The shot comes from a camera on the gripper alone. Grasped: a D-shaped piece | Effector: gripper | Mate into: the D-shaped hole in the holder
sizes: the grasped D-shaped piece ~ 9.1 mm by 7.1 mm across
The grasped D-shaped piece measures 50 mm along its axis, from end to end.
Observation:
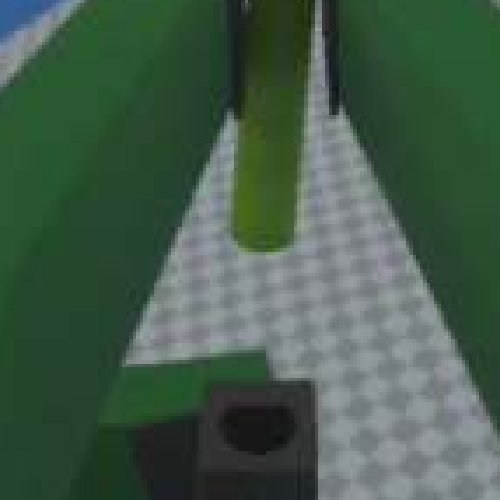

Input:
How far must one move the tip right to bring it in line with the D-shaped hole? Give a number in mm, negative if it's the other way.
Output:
-0.7

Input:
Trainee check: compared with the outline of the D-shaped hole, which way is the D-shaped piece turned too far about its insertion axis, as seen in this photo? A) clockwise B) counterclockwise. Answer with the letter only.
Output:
A

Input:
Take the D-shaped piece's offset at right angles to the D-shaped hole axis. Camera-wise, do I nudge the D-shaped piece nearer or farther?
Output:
nearer

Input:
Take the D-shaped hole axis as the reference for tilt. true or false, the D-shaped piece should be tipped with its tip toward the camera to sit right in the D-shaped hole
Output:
false

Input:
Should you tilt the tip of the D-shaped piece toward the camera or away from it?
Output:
away

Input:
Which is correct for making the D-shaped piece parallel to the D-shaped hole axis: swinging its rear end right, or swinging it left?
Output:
left

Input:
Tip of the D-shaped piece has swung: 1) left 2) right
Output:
1
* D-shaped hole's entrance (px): (258, 422)
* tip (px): (261, 233)
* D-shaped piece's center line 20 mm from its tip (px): (273, 95)
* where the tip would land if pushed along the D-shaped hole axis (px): (263, 386)
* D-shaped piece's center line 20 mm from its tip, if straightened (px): (260, 99)
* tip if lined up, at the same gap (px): (256, 264)
